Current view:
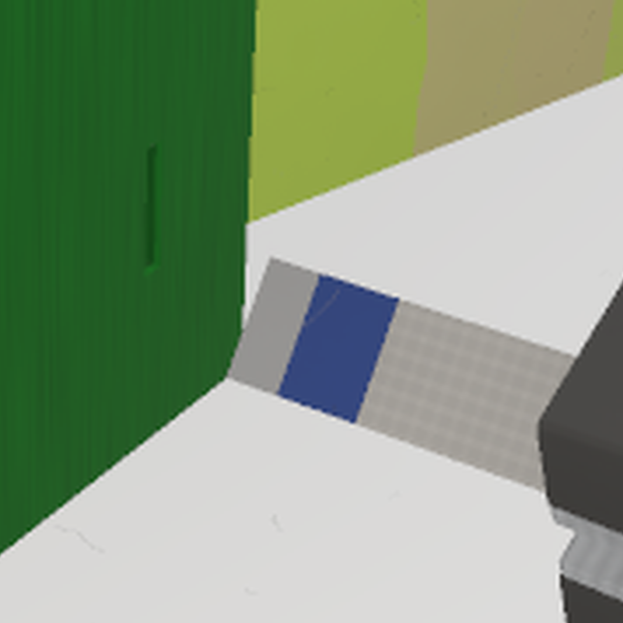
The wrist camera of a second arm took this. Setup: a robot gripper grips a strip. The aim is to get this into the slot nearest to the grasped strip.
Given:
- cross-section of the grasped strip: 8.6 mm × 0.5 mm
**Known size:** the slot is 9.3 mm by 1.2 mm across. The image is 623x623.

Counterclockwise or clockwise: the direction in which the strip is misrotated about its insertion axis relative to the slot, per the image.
clockwise
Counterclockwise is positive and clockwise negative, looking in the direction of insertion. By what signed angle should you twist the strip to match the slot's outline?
+38°
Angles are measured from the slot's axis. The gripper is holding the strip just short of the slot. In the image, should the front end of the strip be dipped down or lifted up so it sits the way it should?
up
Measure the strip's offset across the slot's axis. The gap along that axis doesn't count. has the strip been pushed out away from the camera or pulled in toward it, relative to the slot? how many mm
pushed out away from the camera, 2.2 mm
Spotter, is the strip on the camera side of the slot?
No
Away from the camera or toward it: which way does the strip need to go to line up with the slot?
toward
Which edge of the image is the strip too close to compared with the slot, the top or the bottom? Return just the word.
bottom
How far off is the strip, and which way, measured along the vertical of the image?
4.6 mm toward the bottom
